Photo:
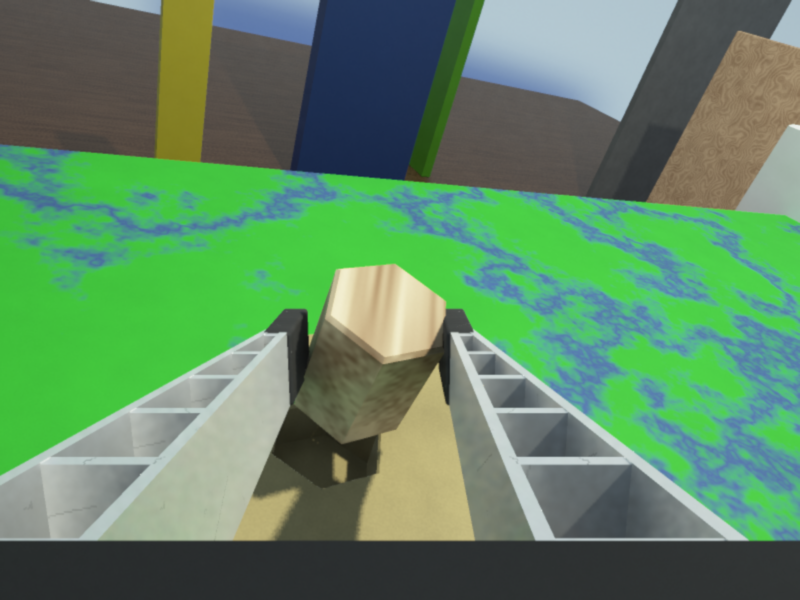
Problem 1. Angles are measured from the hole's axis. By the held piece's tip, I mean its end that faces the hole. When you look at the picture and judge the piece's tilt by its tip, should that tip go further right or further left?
The tip should go further right.
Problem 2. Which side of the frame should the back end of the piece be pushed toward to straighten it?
Left
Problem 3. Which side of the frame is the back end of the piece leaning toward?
Right
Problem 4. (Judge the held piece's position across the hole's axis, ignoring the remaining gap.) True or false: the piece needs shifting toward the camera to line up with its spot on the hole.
True
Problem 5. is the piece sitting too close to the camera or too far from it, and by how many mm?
too far from the camera, 6 mm
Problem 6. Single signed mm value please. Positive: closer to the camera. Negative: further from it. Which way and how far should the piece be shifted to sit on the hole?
6
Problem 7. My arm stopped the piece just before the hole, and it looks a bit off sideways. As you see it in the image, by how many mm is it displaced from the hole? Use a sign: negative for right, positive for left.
-2 mm
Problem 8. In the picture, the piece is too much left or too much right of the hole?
Too much right
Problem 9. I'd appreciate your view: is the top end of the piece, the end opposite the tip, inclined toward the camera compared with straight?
Yes
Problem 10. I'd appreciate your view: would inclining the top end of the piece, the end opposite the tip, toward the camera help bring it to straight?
No
